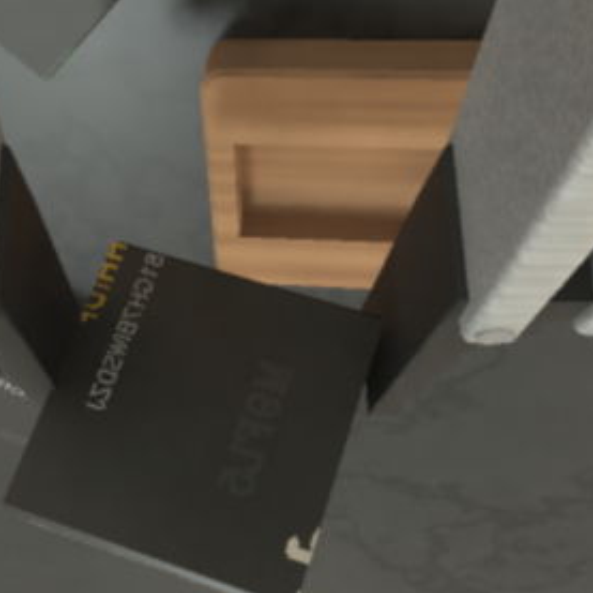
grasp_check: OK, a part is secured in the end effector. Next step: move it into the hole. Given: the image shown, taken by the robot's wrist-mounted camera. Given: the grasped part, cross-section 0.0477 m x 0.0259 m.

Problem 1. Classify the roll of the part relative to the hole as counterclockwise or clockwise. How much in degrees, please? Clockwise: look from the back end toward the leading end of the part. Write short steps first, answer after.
Across its leading end, its midline runs from (133, 270) to (372, 340)
Matched to the hole, that would run from (134, 273) to (372, 338)
So it's rolled about 3° clockwise
Answer: 3° clockwise
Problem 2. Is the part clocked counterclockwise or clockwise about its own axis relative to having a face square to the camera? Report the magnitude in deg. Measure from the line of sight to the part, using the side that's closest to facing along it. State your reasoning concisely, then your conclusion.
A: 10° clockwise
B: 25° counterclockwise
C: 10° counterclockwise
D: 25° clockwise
Across its leading end, its midline runs from (133, 270) to (372, 340)
Square to the camera, that would run from (131, 262) to (368, 347)
So it's rolled about 10° counterclockwise
Answer: C
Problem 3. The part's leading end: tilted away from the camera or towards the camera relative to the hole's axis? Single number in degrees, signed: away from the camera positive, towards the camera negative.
-19
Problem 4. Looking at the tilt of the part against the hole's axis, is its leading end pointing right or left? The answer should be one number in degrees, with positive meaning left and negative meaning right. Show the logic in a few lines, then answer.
Leading end at (249, 304)
30 mm back along its center line: (193, 459)
If it were straight, that would be at (230, 445)
The difference has a component of 40.9 px left
At about 6.02 px/mm, that's 40.9 / 6.02 = 6.8 mm
Its back end leans asin(6.8 / 30) = 13° that way, so its leading end points right
Answer: -13
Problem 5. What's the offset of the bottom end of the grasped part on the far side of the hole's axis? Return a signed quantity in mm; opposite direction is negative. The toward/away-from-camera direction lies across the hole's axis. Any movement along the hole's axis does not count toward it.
-11.1
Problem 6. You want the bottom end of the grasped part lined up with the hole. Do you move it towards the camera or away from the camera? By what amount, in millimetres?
11.1 mm away
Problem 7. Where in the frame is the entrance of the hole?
(346, 196)
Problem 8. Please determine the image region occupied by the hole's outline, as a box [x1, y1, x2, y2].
[233, 143, 472, 245]
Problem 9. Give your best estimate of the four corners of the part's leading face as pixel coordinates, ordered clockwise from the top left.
(120, 241), (379, 315), (365, 361), (143, 295)
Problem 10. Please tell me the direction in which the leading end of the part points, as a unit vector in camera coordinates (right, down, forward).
[0.33, -0.90, 0.27]
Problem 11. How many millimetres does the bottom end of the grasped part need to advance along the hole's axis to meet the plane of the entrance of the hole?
43.4 mm
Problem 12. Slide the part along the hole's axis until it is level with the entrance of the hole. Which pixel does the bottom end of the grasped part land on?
(269, 152)
